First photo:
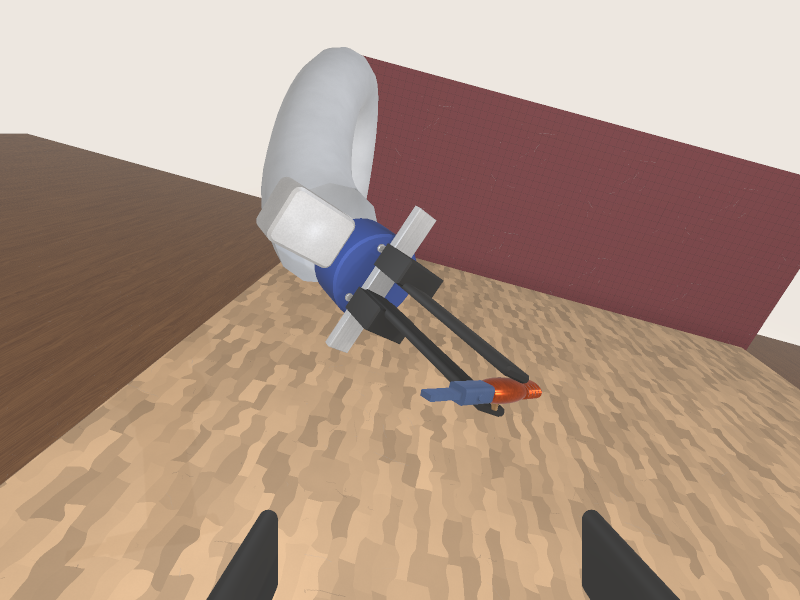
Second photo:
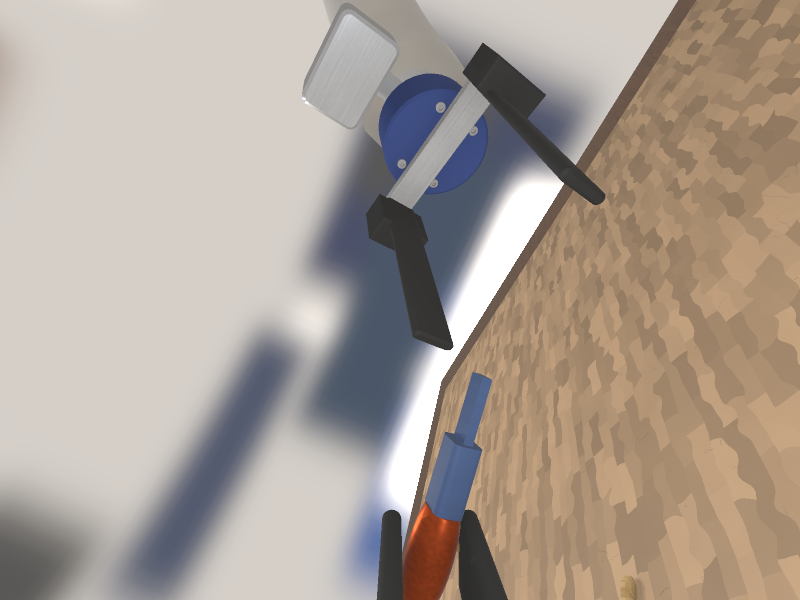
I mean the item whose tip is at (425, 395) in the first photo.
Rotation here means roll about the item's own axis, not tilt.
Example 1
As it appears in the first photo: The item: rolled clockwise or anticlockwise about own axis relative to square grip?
anticlockwise
